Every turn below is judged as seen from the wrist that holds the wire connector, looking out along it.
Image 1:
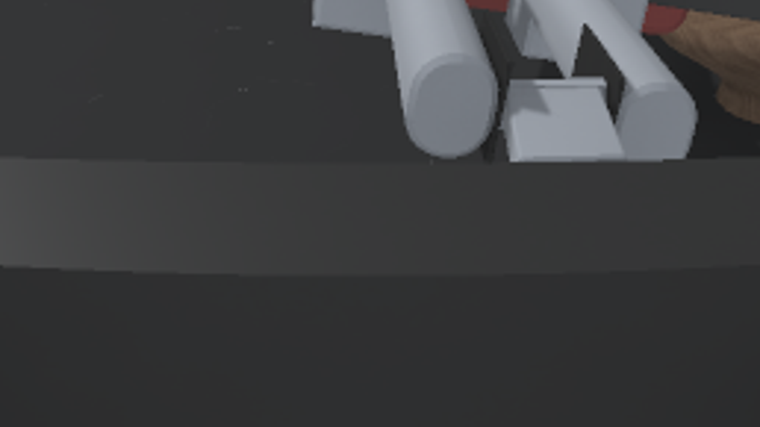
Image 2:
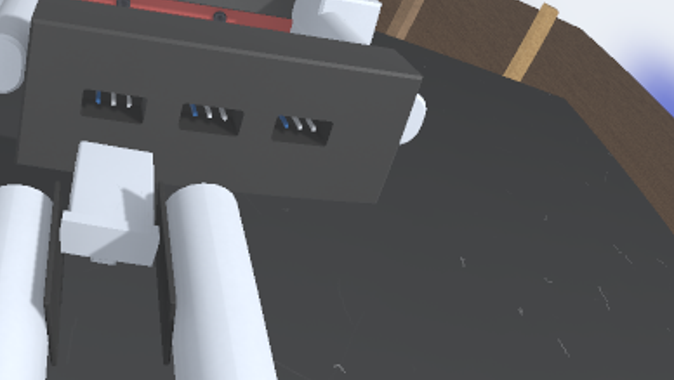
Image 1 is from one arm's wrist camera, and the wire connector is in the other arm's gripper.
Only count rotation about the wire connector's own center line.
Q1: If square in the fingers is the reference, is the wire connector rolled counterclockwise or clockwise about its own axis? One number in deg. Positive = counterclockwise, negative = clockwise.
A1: -11

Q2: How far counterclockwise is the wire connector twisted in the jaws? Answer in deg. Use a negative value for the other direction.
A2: -11

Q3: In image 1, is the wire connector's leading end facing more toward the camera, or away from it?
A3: toward
